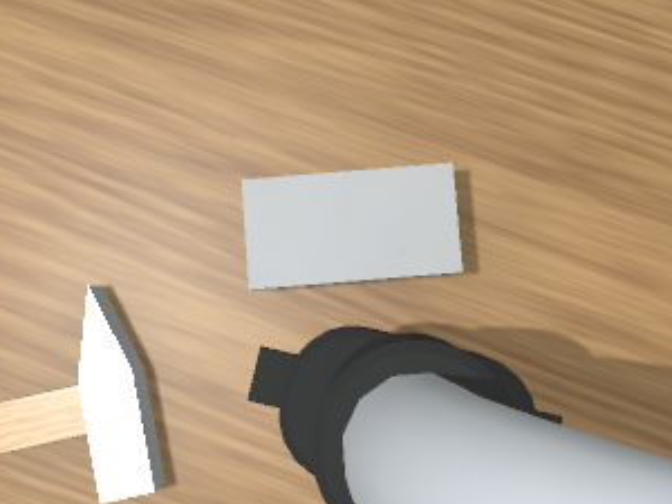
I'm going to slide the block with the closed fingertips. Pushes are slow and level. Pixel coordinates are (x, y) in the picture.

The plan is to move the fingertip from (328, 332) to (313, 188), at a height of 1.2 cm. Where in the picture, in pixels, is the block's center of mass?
(352, 228)

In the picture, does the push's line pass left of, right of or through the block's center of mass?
Left of it

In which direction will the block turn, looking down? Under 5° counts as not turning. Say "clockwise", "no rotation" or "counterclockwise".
clockwise
